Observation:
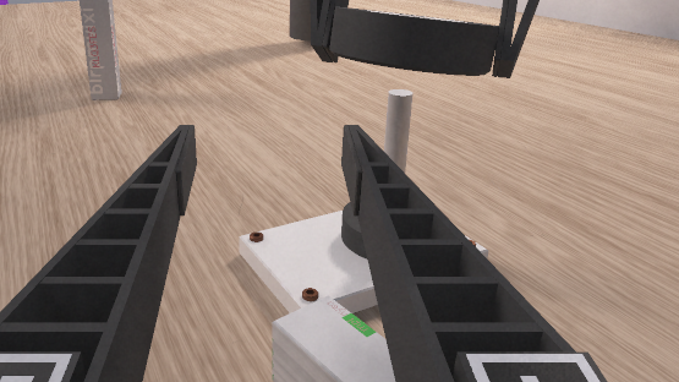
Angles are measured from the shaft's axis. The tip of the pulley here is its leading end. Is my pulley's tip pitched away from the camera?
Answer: No.

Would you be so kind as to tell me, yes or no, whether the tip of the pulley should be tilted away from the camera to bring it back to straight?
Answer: Yes

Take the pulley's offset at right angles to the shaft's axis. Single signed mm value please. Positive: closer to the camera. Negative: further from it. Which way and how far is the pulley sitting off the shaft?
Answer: 68.1

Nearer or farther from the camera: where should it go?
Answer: farther

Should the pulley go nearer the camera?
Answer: No

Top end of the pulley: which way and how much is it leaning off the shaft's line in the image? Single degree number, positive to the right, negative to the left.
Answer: 5°

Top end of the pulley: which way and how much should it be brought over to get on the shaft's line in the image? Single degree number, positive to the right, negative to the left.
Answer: -5°

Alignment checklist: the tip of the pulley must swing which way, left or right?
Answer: right
